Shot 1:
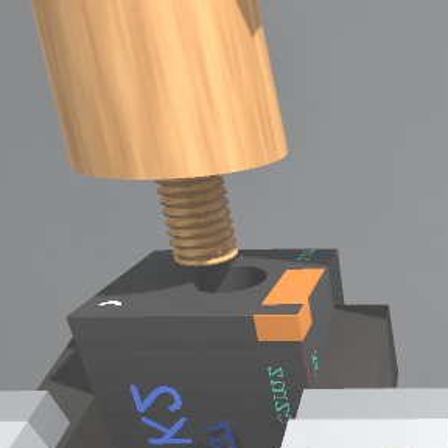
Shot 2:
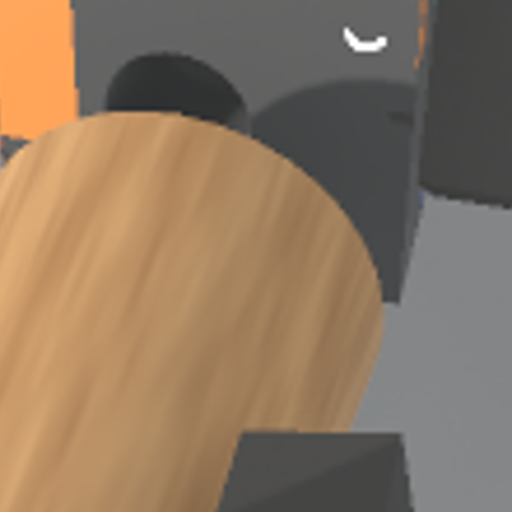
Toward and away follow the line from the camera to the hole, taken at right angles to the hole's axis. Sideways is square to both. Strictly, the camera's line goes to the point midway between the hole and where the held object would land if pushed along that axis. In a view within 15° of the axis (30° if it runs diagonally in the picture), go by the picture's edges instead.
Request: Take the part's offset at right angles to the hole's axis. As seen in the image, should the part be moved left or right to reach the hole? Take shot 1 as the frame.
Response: Right
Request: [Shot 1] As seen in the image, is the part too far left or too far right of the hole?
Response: Too far left
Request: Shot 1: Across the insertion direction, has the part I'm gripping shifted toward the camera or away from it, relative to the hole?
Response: It has shifted away from the camera.
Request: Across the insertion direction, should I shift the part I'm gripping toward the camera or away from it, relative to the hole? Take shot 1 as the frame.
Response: I should shift it toward the camera.
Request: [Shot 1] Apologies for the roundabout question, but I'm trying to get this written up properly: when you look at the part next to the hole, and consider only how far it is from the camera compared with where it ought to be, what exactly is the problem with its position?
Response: It's too far from the camera
